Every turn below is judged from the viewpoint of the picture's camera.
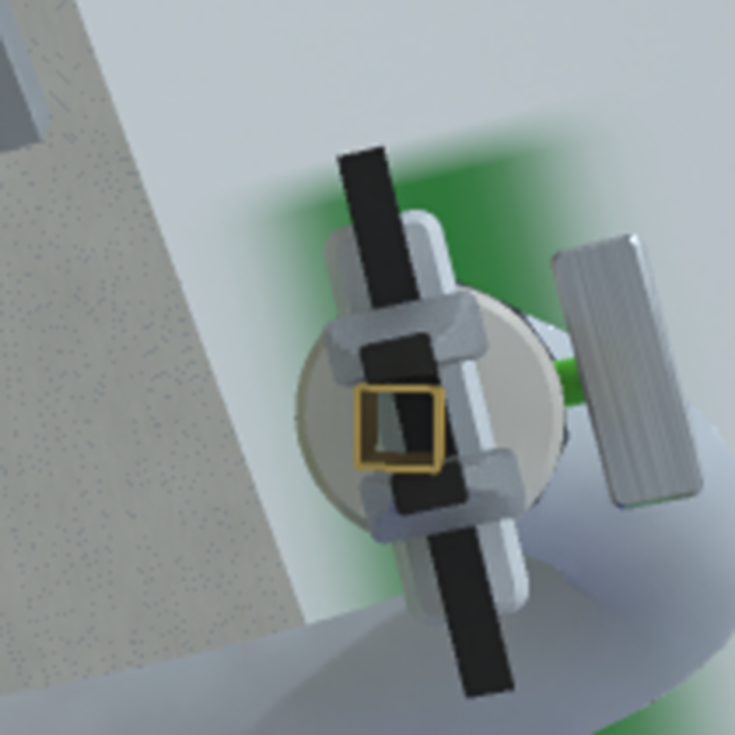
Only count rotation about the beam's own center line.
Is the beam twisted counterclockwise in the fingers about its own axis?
no

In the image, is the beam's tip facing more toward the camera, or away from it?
toward

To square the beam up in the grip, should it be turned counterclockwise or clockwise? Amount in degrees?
counterclockwise, 13.9°
